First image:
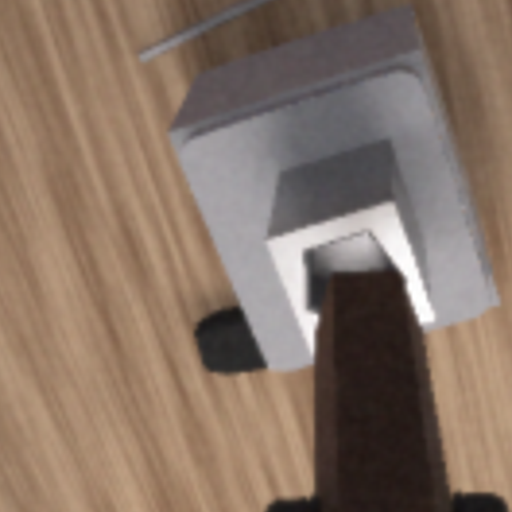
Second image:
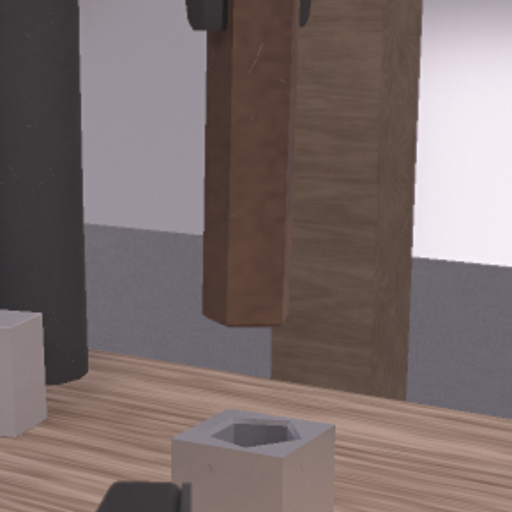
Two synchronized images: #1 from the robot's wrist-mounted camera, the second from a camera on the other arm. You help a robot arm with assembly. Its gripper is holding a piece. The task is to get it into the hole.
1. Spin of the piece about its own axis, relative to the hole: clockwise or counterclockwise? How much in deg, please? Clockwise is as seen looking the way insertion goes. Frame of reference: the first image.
Clockwise, 17°

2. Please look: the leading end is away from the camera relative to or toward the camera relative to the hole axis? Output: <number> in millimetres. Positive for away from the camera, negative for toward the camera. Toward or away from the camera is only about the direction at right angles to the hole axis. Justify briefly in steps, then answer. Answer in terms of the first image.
The first image: leading end at (367,310), hole at (351,280)
The second image: leading end at (247,320), hole at (254,431)
Let g be the gap along the axis, d the offset away from the first image's camera, and s the offset to the right in the first image
s ≈ 2.8 mm
In the first image it looks 4.7 mm out along the axis: 0.43 g + 0.9 d - 0.01 s = 4.7
In the second image it looks 21.6 mm out along the axis: 0.95 g - 0.22 d + 0.21 s = 21.6
Solving: g = 21.0 mm, d = -4.8 mm
Final answer: -4.8

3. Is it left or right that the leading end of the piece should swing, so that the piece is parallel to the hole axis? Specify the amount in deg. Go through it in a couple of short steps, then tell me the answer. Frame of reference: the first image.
Leading end at (367,310)
50 mm back along its center line: (383,497)
If it were straight, that would be at (368,498)
The difference has a component of 14.4 px right
At about 8.21 px/mm, that's 14.4 / 8.21 = 1.8 mm
Its rear end leans asin(1.8 / 50) = 2° that way, so its leading end points left
Final answer: Right, 2°
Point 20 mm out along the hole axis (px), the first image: (350,334)
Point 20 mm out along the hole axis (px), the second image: (254,331)
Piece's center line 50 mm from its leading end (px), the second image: (255,52)
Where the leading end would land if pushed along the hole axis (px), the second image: (247,423)
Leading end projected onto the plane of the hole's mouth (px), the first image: (367,255)
